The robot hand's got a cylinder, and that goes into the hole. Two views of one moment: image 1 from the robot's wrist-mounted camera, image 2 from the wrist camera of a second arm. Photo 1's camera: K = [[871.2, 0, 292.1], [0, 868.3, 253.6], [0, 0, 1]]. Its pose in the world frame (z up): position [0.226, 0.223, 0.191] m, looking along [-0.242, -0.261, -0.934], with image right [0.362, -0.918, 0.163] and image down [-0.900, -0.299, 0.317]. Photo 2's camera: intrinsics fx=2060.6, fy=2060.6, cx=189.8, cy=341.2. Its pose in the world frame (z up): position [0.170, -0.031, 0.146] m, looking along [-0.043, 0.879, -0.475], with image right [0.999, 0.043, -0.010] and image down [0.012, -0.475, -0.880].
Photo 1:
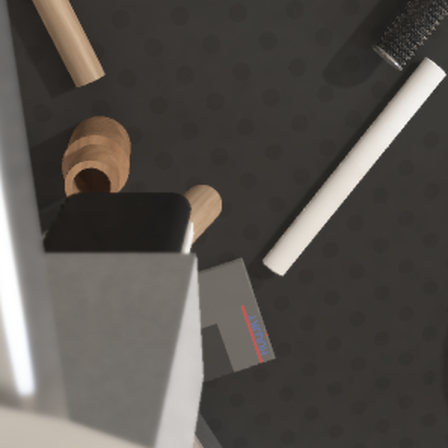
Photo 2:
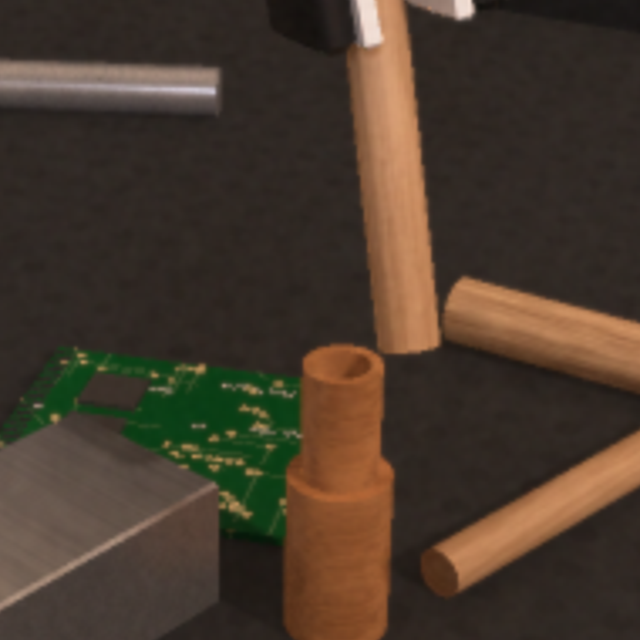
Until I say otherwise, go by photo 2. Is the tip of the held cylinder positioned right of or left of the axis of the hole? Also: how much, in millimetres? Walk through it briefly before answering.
Tip at (409, 346), hole at (343, 364)
Gap along the axis ≈ 14.4 mm
Pushed straight in, it lands at (404, 445)
Its miss has a component of 64.7 px right
Scale that way ≈ 7.53 px/mm
Offset = 64.7 / 7.53 = 8.6 mm
So: 8.6 mm right
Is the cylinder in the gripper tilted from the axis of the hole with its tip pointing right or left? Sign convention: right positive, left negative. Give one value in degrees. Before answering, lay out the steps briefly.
Tip at (409, 346)
30 mm back along its center line: (384, 108)
If it were straight, that would be at (419, 124)
The difference has a component of 35.5 px left
At about 8.32 px/mm, that's 35.5 / 8.32 = 4.3 mm
Its tail end leans asin(4.3 / 30) = 8° that way, so its tip points right
So: +8
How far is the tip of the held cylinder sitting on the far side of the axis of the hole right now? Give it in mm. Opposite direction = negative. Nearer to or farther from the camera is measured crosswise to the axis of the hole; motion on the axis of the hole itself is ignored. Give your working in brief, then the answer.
Photo 2: tip at (409, 346), hole at (343, 364)
Photo 1: tip at (203, 203), hole at (91, 186)
Let g be the gap along the axis, d the offset away from photo 2's camera, and s the offset to the right in photo 2
s ≈ 8.6 mm
In photo 2 it looks 2.5 mm out along the axis: 0.87 g + 0.48 d - 0.01 s = 2.5
In photo 1 it looks 21.9 mm across the axis (right is positive): -0.99 d + 0.16 s = 21.9
Solving: g = 14.4 mm, d = -20.7 mm
So: -20.7
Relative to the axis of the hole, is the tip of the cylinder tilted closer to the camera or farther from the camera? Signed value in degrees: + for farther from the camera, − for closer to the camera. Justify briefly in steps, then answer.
If it were straight, the cylinder would be seen about 62° from end-on
It's seen about 79° from end-on
Its tail end leans 79 - 62 = 17° farther from the camera, so its tip points closer to the camera
So: -17
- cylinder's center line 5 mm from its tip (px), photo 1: (196, 210)
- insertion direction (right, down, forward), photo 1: [-0.16, -0.32, 0.93]
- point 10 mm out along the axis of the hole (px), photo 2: (344, 300)
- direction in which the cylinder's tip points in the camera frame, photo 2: [0.12, 0.98, 0.17]
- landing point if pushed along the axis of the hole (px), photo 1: (198, 186)
